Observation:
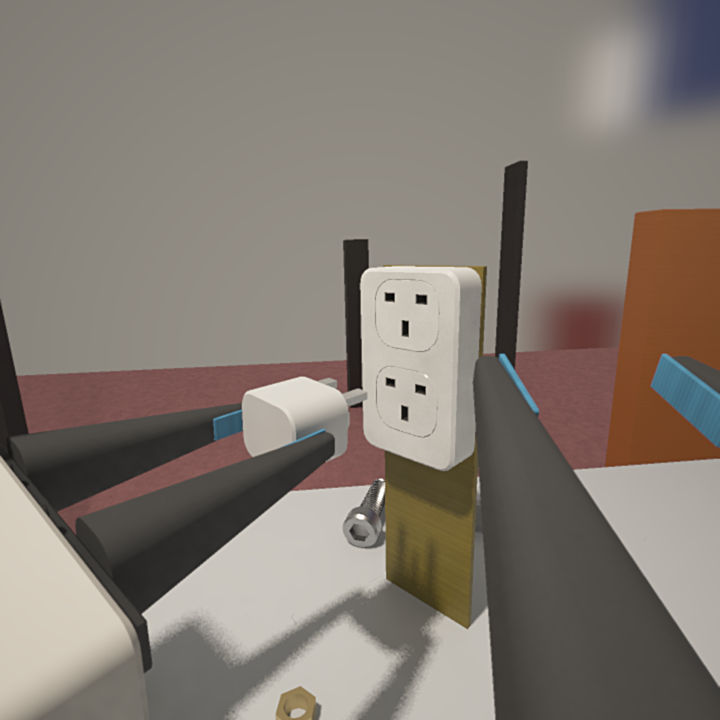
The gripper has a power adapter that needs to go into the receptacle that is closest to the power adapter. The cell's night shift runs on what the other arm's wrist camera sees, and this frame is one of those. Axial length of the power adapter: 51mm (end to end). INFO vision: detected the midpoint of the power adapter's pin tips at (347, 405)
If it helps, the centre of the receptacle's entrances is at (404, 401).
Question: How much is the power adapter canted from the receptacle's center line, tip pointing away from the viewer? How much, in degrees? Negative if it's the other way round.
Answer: -1

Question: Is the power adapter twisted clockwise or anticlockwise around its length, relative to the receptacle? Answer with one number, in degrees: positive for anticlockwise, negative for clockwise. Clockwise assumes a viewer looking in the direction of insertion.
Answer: -4

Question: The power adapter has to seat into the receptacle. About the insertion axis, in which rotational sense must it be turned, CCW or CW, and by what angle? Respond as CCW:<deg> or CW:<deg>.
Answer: CCW:4

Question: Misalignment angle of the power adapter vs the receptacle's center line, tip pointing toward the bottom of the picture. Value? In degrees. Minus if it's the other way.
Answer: 0

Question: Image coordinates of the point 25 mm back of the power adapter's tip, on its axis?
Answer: (310, 418)

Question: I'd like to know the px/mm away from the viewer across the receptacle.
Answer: 1.3

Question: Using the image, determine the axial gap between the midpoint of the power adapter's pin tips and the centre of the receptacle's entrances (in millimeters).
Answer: 42.9

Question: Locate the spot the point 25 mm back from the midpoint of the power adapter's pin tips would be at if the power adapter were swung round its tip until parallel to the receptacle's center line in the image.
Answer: (311, 418)

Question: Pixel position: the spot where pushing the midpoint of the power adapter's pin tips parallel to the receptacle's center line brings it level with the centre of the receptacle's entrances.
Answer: (398, 386)

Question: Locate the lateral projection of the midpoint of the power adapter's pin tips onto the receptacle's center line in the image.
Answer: (354, 422)
